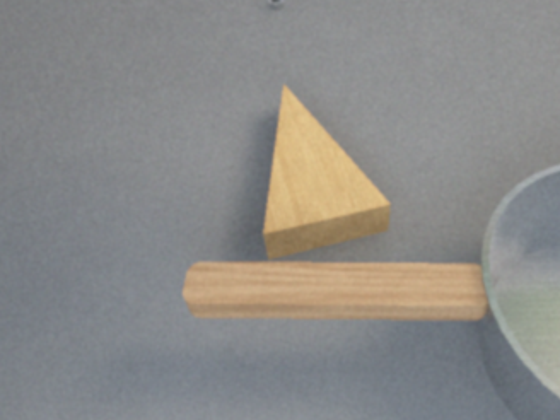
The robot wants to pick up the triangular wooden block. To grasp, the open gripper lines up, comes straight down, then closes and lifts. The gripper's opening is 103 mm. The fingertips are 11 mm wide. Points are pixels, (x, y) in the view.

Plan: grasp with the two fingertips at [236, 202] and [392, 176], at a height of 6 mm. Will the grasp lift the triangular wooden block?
Yes.
